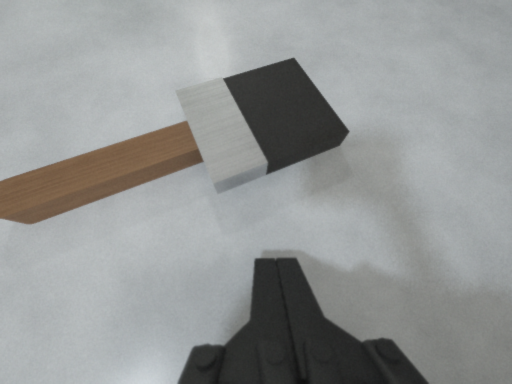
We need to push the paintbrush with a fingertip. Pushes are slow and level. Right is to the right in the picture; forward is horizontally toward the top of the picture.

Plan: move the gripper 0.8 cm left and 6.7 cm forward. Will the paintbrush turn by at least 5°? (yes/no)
yes
